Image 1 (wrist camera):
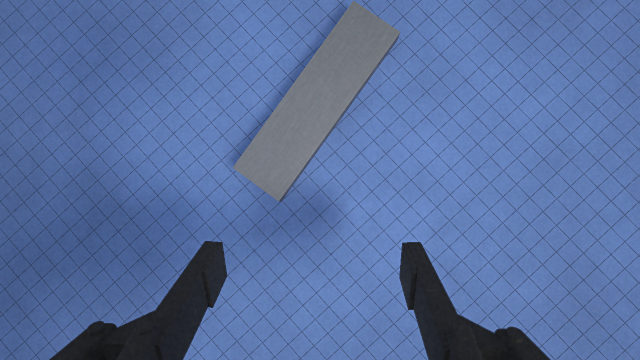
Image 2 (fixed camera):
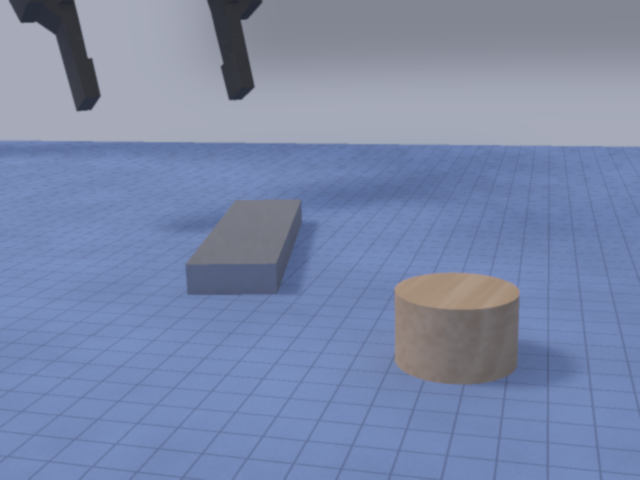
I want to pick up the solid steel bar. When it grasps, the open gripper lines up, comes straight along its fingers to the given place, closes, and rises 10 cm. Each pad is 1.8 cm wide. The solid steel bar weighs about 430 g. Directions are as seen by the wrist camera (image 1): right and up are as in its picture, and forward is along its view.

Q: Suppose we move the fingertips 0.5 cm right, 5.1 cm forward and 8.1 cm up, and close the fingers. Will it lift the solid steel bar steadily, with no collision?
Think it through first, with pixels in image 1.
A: Open fingertips: (256, 103) and (388, 102)
Their height above the table: 1.9 cm
Way in: clear.
Between the pads: nothing. They close 0.3 cm short of it.
Answer: No
